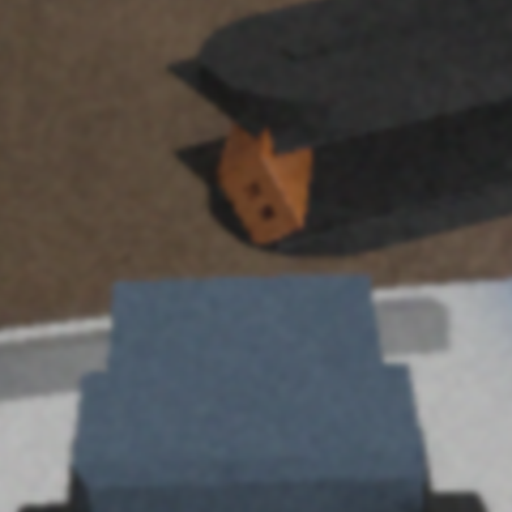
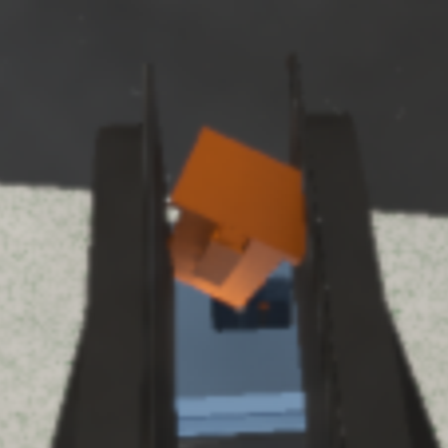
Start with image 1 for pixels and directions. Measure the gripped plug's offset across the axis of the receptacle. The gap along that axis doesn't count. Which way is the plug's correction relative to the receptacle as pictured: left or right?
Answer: Left

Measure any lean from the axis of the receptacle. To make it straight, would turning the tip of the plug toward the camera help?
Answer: No

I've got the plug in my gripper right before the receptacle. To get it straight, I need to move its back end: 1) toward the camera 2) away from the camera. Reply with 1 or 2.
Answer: 1

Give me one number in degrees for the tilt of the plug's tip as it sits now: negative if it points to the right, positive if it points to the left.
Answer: +6°

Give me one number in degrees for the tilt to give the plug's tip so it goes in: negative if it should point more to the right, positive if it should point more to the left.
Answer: -6°

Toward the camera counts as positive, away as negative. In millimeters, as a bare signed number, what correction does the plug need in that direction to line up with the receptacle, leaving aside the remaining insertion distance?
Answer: -3.6
